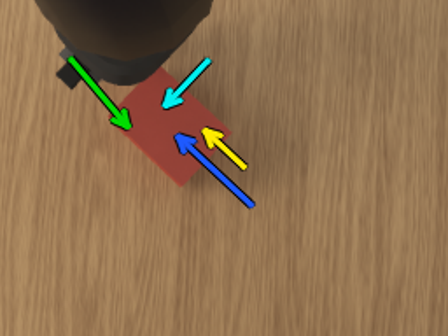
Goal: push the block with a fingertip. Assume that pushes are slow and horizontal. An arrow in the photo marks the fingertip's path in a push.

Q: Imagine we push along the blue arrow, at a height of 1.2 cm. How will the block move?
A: It slides along with almost no turn.
